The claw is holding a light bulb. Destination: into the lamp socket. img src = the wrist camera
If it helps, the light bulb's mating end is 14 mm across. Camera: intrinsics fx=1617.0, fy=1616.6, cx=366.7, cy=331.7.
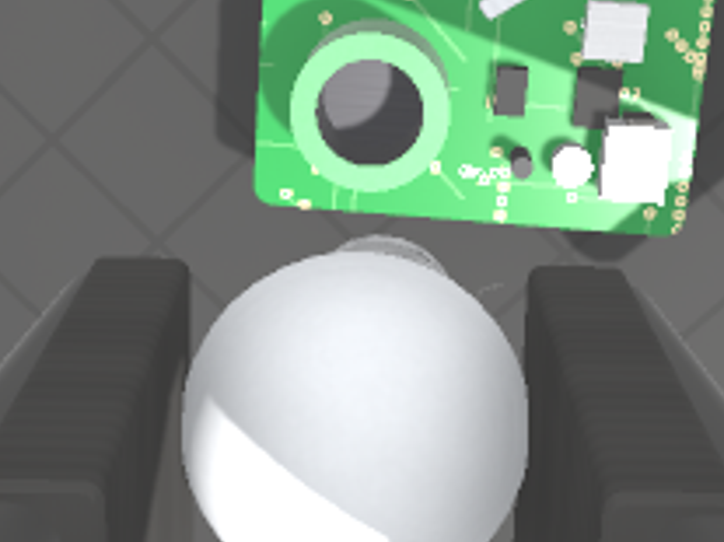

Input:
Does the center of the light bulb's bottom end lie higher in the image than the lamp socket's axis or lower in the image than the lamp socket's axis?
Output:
lower
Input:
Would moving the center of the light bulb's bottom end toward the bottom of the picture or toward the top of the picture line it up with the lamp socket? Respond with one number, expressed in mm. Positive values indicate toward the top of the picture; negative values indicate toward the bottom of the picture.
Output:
3
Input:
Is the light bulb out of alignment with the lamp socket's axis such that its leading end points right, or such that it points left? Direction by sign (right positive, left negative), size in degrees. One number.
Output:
1.4
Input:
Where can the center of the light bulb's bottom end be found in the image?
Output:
(382, 305)
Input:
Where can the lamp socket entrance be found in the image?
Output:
(369, 113)
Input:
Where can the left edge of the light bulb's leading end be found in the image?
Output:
(309, 304)
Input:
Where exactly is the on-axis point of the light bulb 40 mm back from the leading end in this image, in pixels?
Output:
(343, 480)
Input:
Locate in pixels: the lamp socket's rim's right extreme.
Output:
(424, 114)
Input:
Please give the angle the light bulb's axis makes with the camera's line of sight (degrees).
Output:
17.8°
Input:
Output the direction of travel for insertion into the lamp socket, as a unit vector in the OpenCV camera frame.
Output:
[0.05, -0.31, 0.95]
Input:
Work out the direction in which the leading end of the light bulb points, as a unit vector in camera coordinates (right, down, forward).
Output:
[0.07, -0.31, 0.95]
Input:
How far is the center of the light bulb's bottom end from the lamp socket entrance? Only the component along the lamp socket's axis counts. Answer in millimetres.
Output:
Can't tell exactly from nearly end-on: probably 64 to 88 mm. A look from the side would help.
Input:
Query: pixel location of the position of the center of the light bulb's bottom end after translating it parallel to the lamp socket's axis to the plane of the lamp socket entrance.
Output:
(406, 133)
